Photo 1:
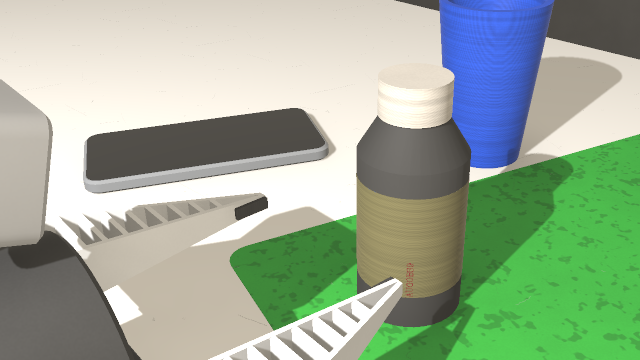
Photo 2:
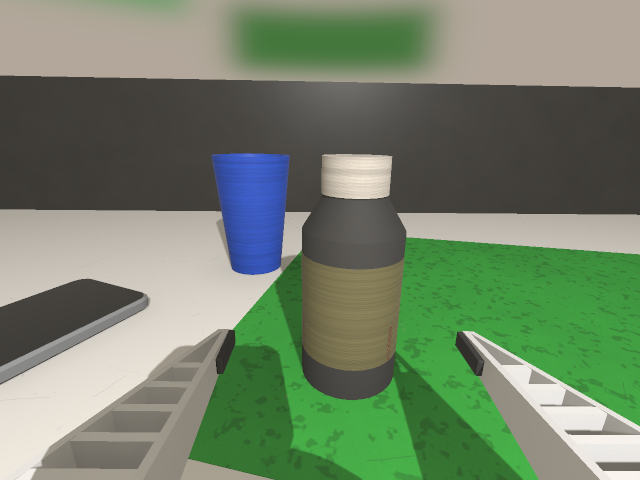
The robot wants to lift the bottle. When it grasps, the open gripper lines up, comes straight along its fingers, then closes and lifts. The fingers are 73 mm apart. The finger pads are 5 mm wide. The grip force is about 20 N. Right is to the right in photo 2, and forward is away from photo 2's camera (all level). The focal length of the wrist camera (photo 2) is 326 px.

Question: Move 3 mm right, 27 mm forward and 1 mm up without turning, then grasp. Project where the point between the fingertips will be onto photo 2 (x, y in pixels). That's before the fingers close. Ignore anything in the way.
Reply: (347, 296)

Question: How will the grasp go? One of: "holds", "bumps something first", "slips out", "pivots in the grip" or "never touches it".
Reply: slips out

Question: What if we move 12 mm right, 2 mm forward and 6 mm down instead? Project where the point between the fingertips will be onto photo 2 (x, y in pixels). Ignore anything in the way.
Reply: (381, 349)

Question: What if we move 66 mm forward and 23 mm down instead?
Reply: (335, 303)

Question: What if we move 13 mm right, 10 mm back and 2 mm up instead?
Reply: (390, 351)

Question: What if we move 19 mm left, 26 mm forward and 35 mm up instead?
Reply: (293, 215)

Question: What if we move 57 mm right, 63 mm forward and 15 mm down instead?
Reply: (443, 293)

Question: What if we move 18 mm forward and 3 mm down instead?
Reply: (342, 317)

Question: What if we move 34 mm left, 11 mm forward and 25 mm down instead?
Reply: (252, 375)
